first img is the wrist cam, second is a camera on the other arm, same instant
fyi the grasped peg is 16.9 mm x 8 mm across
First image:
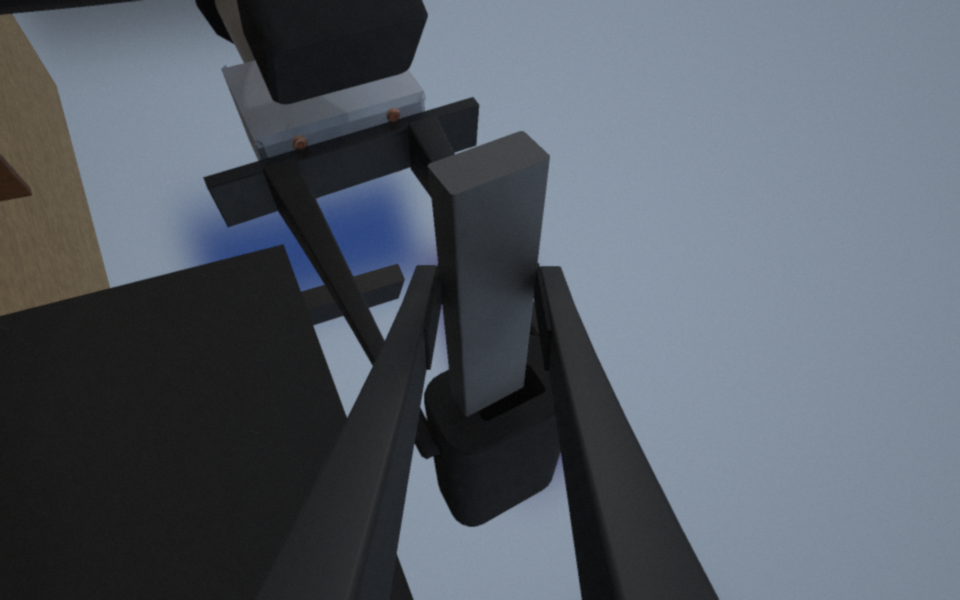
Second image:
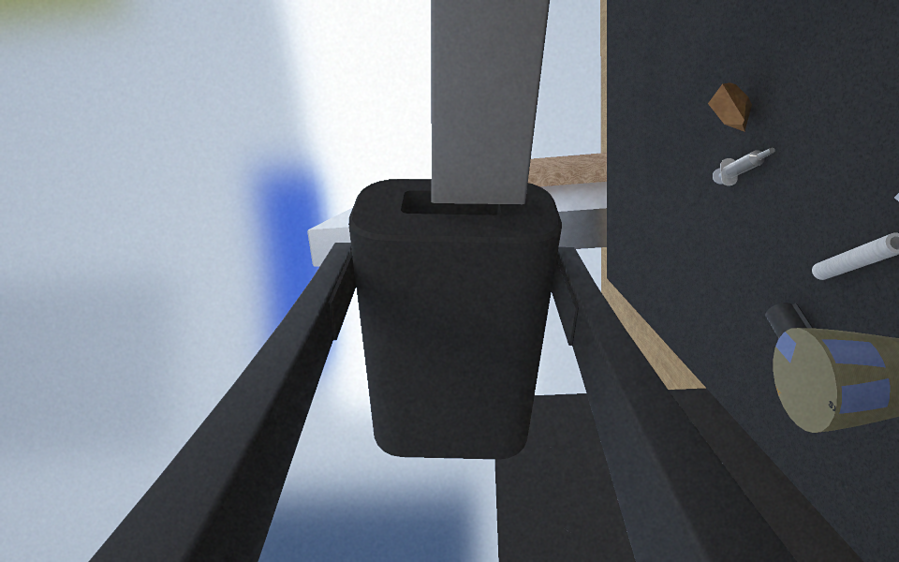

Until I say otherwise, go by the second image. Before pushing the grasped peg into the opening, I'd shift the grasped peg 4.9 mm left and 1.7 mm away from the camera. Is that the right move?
Yes. It's already straight, so go ahead.
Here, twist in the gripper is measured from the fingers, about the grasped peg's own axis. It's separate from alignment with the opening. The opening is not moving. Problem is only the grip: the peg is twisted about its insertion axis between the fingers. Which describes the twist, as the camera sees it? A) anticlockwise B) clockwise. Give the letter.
A
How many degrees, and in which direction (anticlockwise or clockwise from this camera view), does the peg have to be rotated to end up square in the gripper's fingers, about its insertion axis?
31°, clockwise
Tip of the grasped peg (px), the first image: (487, 389)
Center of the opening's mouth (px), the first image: (507, 391)
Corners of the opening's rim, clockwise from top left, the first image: (466, 392), (528, 362), (547, 390), (484, 423)
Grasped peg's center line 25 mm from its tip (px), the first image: (487, 332)
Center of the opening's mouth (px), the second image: (451, 202)
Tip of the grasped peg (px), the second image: (477, 193)
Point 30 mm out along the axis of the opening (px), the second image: (453, 27)
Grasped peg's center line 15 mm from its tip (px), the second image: (482, 111)
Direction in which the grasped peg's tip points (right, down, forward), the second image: [-0.02, 0.81, 0.59]
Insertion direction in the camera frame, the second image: [-0.01, 0.81, 0.58]
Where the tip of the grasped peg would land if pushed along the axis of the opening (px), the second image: (476, 207)
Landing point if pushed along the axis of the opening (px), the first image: (487, 394)
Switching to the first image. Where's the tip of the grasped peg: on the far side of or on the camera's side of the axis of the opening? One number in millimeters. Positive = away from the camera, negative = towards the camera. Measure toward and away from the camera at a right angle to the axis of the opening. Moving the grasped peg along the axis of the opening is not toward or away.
-1.1
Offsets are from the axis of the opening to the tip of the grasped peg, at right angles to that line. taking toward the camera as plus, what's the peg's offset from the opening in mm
+1.1 mm
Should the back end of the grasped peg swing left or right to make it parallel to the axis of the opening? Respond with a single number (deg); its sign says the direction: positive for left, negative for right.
-1
